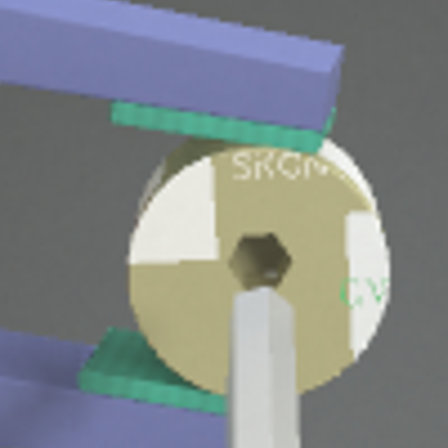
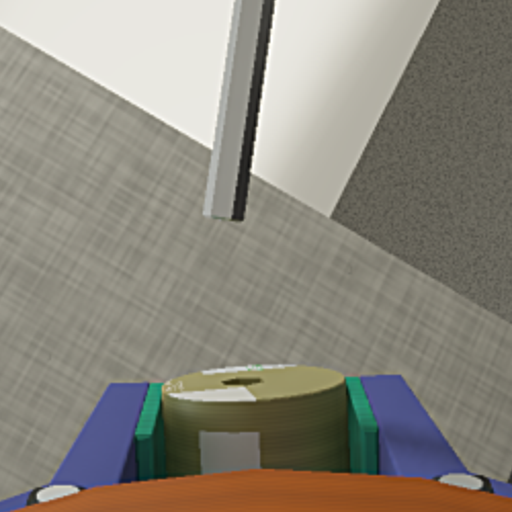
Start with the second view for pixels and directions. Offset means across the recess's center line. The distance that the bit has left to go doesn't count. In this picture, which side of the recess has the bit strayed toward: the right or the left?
It has strayed toward the left.
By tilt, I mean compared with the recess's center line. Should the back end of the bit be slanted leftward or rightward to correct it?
It should be slanted leftward.
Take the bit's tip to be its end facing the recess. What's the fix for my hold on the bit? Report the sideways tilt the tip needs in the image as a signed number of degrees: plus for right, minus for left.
12°
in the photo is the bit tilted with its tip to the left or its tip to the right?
left
